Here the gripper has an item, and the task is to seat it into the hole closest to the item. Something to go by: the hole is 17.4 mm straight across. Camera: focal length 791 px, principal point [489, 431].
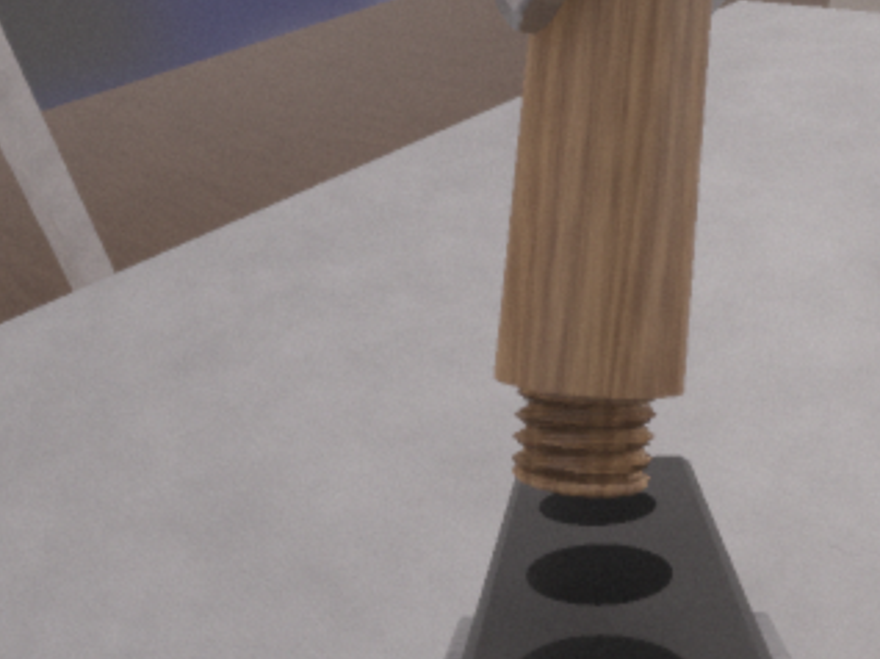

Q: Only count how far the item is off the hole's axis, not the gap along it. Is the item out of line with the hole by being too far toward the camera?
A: Yes

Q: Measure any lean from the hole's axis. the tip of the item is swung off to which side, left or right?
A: left

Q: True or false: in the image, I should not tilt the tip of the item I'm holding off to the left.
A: True

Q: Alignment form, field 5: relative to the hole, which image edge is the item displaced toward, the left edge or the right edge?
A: Left edge

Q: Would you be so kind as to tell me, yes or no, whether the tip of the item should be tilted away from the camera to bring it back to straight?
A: Yes

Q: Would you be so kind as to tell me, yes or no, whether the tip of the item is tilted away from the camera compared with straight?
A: No
